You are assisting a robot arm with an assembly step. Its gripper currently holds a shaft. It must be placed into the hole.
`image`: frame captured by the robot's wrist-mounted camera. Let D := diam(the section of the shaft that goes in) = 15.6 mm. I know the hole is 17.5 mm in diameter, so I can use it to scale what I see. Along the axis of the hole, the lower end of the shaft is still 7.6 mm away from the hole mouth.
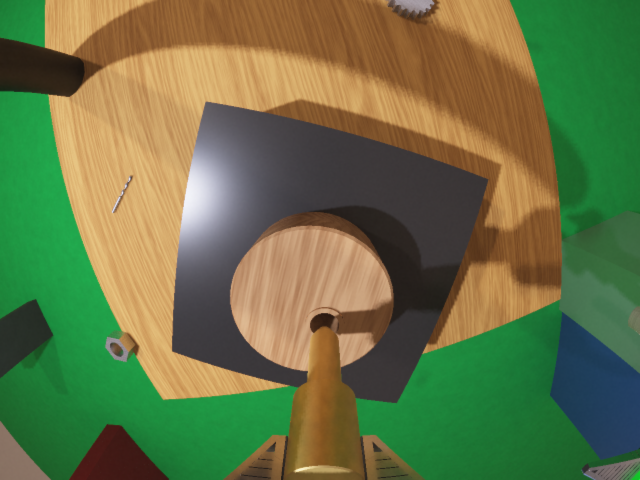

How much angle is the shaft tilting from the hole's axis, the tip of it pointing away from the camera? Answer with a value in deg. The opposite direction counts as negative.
0
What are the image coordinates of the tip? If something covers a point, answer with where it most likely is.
[324, 332]
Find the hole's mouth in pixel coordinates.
[324, 325]
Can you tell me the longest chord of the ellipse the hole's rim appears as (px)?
29
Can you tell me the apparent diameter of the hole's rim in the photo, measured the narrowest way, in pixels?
25
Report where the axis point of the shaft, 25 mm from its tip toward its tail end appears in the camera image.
[324, 358]
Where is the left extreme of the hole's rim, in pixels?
[309, 325]
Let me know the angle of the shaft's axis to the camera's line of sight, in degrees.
32
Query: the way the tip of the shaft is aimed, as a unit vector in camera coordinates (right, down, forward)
[0.00, -0.23, 0.97]
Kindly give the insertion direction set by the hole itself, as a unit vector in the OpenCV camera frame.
[0.00, -0.24, 0.97]
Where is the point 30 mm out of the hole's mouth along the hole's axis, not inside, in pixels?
[324, 355]
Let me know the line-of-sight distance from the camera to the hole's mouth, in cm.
18.6 cm
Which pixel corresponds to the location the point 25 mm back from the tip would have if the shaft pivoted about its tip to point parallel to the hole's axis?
[324, 358]
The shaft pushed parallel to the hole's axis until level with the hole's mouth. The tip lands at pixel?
[324, 325]
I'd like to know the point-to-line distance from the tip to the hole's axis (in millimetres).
0.0
